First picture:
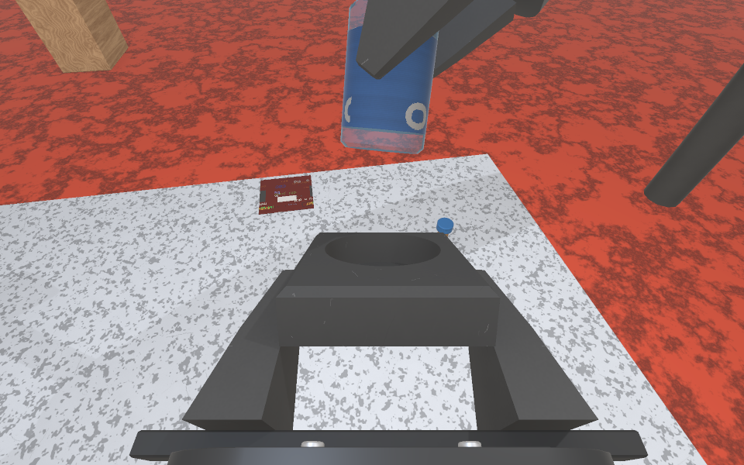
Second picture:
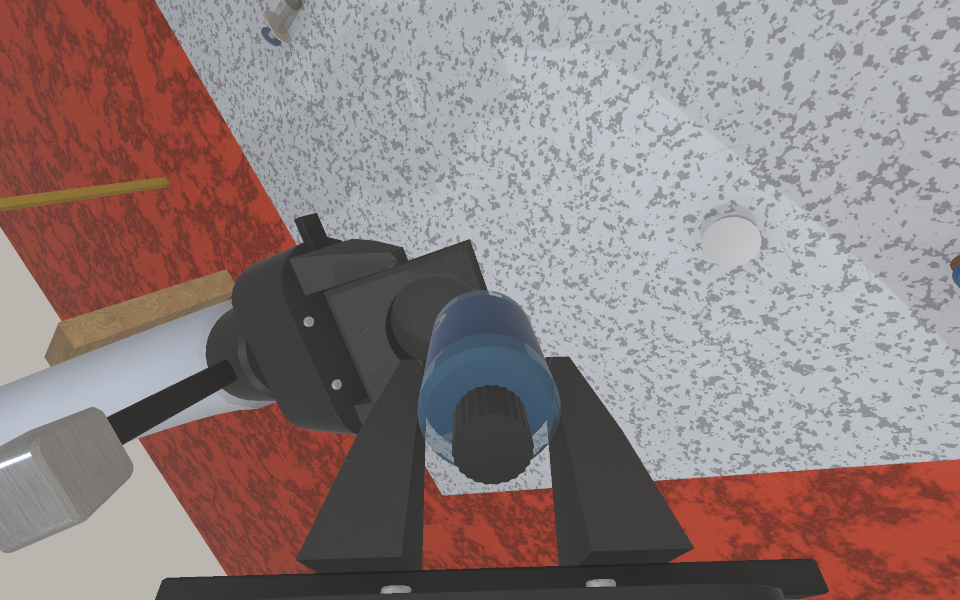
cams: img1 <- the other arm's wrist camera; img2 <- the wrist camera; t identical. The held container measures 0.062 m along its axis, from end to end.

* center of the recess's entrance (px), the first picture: [382, 247]
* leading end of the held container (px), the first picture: [381, 150]
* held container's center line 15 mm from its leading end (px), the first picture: [385, 110]
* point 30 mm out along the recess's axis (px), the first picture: [383, 165]
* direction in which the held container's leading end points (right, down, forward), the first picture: [-0.09, 0.96, 0.26]
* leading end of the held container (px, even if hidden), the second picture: [482, 335]
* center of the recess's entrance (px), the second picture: [436, 327]
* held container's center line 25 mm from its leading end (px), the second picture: [485, 368]
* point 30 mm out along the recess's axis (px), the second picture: [430, 349]
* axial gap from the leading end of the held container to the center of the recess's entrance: 35.1 mm
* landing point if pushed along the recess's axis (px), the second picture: [479, 312]
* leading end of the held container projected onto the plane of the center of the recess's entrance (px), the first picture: [380, 234]
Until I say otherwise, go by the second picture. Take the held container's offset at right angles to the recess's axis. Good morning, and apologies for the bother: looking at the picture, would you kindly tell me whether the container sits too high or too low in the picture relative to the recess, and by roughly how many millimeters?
Too high, by 6.3 mm
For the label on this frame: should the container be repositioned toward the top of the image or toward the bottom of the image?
Bottom
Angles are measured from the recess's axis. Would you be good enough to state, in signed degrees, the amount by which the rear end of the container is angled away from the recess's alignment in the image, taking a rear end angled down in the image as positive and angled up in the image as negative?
+5.6°
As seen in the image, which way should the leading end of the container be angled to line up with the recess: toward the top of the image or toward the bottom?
bottom
